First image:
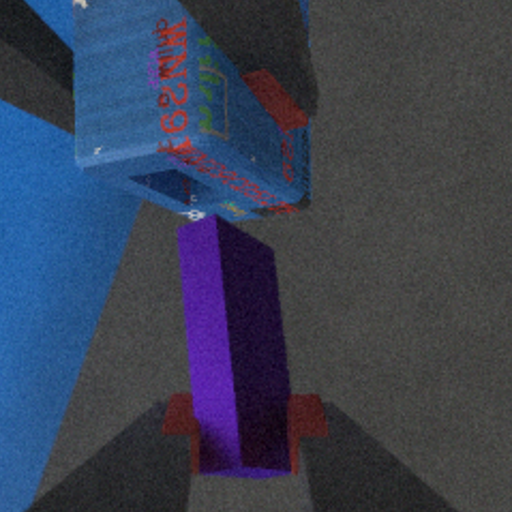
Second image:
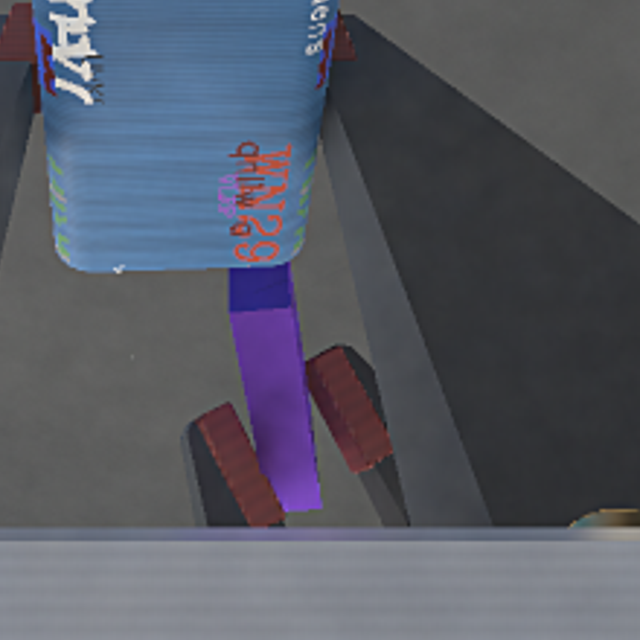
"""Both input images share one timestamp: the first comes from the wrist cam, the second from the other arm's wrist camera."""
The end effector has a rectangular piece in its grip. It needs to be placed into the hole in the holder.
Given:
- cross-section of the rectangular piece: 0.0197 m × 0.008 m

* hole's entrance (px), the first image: x=183, y=189
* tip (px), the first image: x=227, y=239
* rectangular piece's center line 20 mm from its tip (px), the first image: x=239, y=345
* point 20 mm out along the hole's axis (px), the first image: x=184, y=290
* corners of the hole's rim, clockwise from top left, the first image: x=126, y=177, x=175, y=168, x=233, y=199, x=189, y=206
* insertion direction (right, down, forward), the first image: [-0.02, -1.00, 0.01]
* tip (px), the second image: x=256, y=254
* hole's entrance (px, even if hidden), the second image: x=150, y=147
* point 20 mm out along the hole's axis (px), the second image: x=150, y=245
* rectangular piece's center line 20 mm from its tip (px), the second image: x=273, y=355
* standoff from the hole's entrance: 13.1 mm
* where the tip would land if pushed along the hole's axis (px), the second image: x=263, y=188
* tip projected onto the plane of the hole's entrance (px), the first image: x=226, y=166

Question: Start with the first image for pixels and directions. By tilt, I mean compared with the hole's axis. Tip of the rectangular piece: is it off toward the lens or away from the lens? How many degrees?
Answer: Away from the lens, 12°

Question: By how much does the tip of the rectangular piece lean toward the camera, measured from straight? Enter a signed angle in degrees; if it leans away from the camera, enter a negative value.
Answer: -12°

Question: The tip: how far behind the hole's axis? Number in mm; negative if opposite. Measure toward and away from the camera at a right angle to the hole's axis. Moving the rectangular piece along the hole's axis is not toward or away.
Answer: -13.8

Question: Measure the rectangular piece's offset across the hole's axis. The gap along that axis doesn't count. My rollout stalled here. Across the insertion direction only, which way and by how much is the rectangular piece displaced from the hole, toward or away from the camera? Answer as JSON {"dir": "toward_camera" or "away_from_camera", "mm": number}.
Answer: {"dir": "toward_camera", "mm": 13.8}

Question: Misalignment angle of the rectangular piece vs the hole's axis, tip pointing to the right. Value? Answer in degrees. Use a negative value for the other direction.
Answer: -4

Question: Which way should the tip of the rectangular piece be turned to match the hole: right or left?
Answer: Right

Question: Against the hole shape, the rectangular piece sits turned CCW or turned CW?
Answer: CCW

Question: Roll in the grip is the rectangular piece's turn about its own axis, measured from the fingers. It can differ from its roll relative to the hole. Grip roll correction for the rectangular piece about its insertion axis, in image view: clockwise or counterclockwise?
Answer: clockwise

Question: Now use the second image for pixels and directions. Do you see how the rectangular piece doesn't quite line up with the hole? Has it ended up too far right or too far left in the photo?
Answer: It's ended up too far right.
